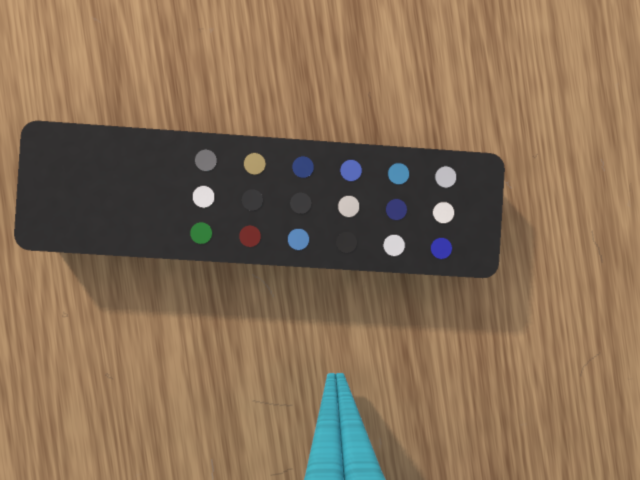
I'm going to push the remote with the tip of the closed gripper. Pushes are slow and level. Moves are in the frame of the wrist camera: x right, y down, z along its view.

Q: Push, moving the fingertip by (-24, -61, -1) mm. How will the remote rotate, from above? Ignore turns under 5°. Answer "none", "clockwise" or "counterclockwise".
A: none

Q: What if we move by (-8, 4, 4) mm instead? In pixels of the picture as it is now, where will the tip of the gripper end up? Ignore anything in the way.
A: (313, 387)
